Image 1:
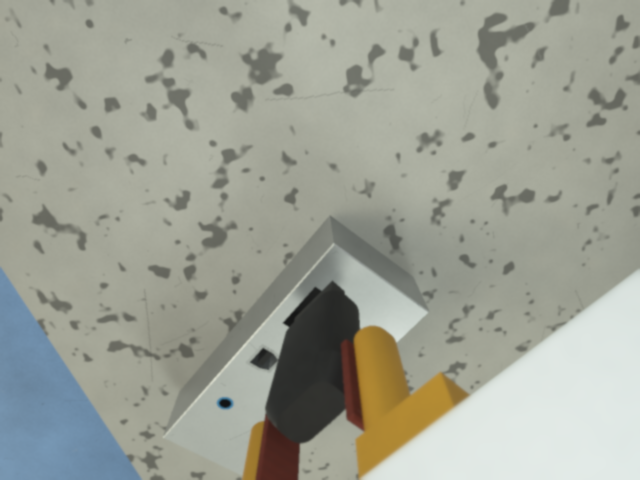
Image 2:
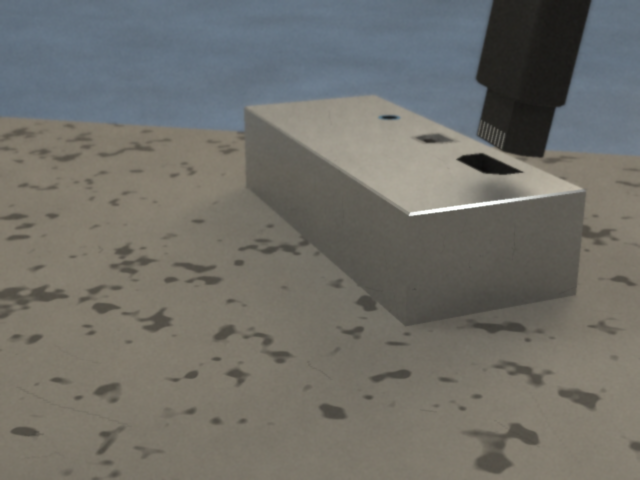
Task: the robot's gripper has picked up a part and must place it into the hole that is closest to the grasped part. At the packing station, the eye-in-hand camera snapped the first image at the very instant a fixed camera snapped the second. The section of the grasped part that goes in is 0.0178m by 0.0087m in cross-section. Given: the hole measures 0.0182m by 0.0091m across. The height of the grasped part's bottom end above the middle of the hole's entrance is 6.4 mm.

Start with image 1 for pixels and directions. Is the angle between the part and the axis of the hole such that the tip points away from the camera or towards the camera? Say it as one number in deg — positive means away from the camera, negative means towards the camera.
+8

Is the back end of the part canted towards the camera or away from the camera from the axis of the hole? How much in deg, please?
8° towards

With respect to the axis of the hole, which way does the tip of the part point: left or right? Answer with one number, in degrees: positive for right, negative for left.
+5

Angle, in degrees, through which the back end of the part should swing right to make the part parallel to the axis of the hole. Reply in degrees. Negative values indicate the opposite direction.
+5

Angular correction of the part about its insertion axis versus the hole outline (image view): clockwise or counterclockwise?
counterclockwise

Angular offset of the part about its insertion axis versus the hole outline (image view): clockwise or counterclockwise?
clockwise

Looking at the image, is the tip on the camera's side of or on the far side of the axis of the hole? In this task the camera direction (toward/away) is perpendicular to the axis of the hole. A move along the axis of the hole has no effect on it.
camera's side
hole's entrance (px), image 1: (309, 312)
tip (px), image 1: (323, 307)
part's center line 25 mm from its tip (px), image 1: (318, 348)
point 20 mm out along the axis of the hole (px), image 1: (309, 350)
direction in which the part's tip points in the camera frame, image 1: [0.06, -0.28, 0.96]
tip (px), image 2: (505, 145)
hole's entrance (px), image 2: (486, 164)
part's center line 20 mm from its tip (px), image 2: (527, 56)
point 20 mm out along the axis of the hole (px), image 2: (491, 78)
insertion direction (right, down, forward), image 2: [0.00, 0.94, 0.35]
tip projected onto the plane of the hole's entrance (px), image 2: (504, 172)
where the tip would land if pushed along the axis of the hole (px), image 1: (322, 296)

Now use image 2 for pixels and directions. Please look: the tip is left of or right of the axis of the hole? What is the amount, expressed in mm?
4.1 mm right

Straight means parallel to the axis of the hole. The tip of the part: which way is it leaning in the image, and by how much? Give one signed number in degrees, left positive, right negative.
9°

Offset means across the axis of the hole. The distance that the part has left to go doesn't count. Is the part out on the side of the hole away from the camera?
No
